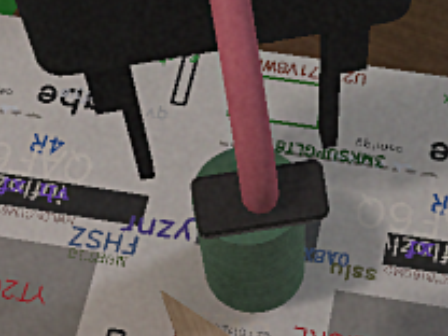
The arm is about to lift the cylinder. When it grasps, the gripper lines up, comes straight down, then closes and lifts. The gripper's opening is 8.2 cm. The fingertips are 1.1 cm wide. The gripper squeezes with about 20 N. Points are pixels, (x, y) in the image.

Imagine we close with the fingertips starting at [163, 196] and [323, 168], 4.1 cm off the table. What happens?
It slips out as the fingers close.
